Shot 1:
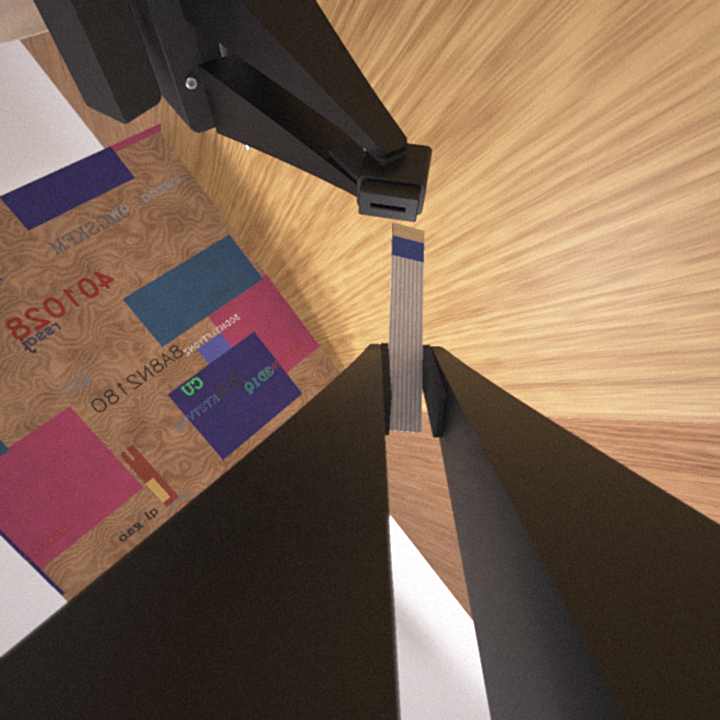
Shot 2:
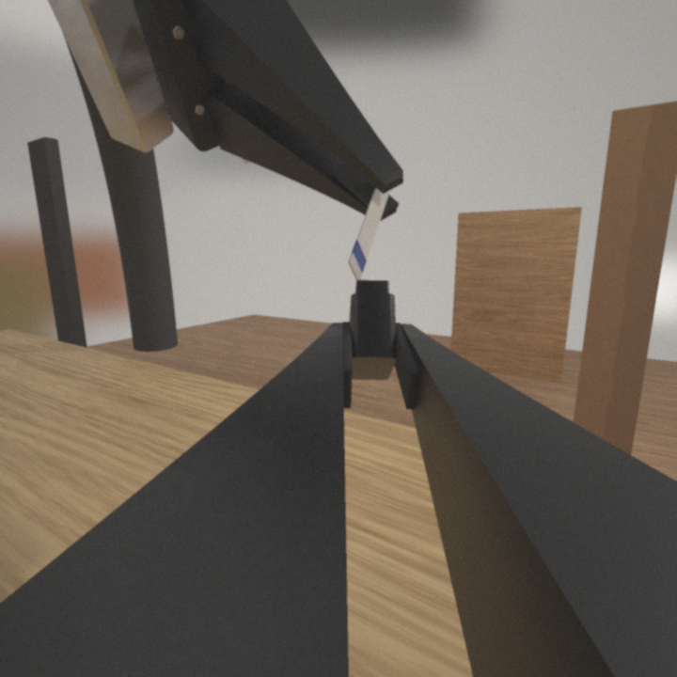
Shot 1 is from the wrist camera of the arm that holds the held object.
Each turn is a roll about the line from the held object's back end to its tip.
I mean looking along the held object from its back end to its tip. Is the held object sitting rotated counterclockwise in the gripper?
no
